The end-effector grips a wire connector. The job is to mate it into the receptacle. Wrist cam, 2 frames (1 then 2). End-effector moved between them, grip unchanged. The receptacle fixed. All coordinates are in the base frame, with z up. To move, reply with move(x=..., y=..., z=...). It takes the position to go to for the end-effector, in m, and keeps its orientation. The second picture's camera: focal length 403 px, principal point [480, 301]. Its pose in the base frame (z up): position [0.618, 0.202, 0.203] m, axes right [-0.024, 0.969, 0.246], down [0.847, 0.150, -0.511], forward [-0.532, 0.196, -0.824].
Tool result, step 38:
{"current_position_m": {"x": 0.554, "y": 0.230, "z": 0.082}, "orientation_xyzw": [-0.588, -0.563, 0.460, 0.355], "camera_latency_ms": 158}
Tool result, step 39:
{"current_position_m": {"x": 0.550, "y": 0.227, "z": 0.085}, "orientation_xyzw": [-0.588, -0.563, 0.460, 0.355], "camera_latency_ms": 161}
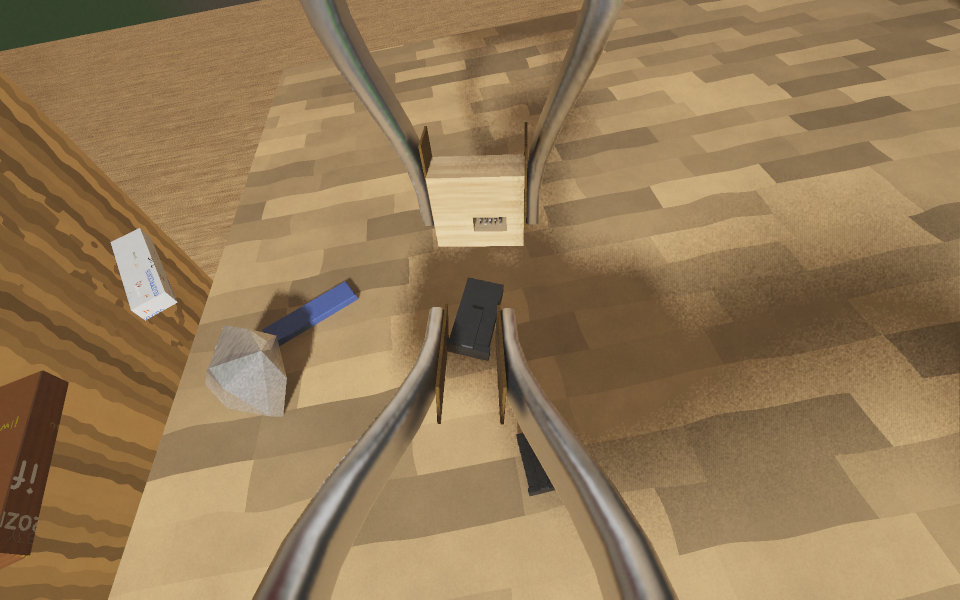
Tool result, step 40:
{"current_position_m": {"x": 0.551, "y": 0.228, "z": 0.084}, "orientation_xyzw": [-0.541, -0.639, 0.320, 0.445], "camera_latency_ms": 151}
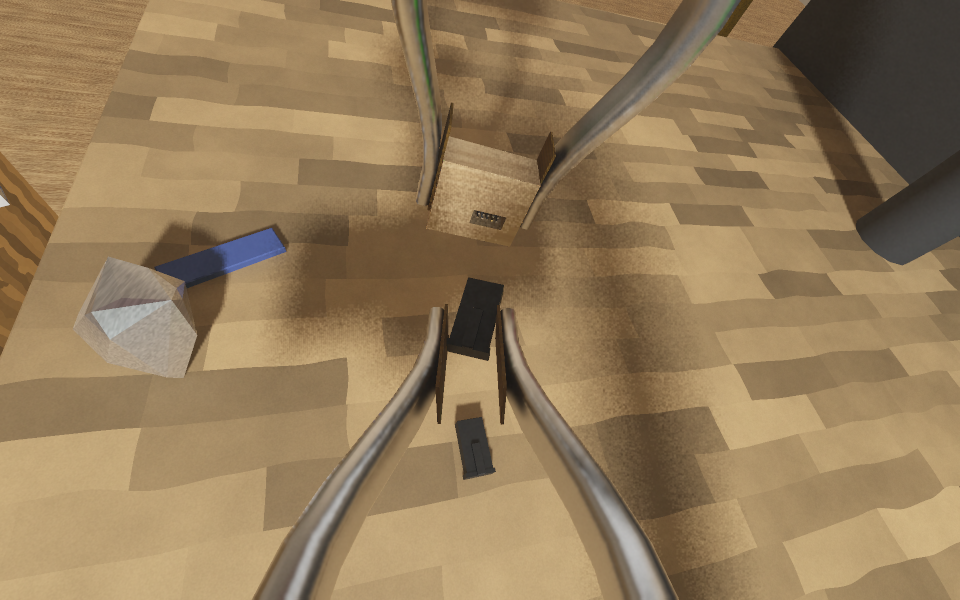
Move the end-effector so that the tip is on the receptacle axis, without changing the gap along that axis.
move(x=0.551, y=0.228, z=0.087)
